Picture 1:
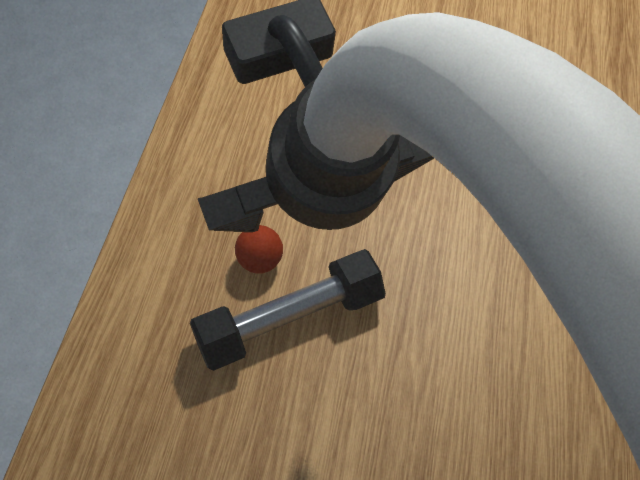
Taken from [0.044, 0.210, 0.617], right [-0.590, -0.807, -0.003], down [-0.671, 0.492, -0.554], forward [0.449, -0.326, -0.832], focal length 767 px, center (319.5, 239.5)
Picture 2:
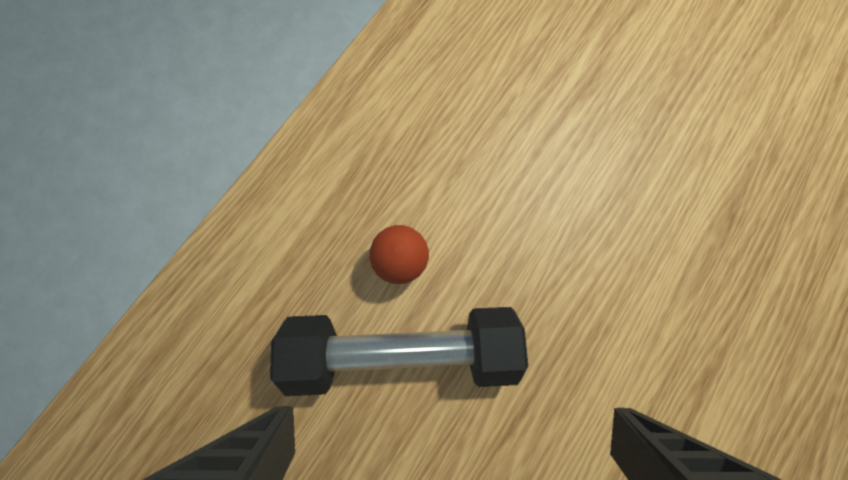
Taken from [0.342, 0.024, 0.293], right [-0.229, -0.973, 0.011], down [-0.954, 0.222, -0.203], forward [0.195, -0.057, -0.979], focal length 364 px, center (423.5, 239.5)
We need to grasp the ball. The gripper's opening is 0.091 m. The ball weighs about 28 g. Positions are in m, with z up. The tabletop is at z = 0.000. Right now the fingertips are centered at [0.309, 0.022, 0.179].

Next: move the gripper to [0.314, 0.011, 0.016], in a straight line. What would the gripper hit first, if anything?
The dumbbell

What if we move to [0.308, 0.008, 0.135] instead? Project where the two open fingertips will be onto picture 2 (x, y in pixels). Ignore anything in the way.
[364, 390] and [588, 391]

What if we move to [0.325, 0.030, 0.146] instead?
[295, 362] and [533, 363]

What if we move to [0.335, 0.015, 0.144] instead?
[332, 328] and [560, 329]

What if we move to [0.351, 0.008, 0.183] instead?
[315, 273] and [615, 275]

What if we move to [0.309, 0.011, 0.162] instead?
[344, 405] and [615, 406]

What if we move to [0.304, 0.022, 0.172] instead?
[305, 439] and [604, 441]

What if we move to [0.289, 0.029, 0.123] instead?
[331, 442] and [544, 443]
